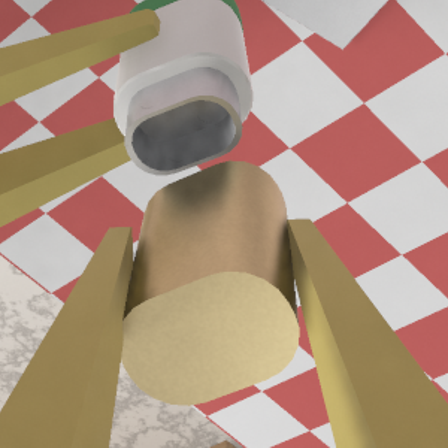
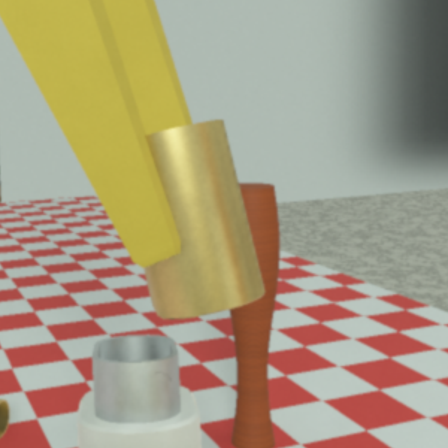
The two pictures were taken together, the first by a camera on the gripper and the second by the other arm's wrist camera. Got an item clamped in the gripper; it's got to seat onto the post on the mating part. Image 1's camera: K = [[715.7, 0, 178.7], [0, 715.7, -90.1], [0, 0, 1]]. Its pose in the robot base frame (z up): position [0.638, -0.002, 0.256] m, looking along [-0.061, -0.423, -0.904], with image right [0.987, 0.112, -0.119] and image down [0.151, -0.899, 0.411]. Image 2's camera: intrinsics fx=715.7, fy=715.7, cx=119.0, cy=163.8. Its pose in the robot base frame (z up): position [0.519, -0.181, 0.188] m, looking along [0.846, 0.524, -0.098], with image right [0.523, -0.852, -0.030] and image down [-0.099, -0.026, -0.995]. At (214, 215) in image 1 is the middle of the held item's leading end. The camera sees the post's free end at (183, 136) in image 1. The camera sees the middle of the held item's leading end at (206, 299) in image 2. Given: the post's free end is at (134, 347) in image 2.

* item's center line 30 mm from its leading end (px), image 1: (208, 323)
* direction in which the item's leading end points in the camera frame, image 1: [0.08, -0.18, 0.98]
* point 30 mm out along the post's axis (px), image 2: (127, 195)
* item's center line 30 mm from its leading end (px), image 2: (171, 152)
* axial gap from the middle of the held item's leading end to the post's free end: 8.6 mm
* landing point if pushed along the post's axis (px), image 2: (209, 343)
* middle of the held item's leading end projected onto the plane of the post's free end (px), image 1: (212, 186)

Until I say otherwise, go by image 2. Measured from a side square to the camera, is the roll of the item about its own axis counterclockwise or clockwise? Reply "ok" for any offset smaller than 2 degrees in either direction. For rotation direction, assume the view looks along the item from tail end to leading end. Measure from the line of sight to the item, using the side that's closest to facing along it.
counterclockwise

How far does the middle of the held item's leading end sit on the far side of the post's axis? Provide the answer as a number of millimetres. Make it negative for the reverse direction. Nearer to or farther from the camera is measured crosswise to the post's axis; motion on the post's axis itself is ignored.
1.1

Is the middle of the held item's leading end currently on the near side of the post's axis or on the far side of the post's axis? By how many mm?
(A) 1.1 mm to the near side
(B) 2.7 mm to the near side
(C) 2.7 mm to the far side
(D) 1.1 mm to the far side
D

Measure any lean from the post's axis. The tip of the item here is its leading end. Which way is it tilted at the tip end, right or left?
right

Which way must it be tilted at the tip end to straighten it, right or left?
left

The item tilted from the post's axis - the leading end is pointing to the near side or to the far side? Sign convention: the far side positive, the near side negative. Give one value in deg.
1

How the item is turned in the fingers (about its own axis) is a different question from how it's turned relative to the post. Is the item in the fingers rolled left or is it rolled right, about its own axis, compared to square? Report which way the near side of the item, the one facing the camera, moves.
right

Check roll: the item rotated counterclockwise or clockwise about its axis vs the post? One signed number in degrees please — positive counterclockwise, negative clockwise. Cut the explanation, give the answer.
3
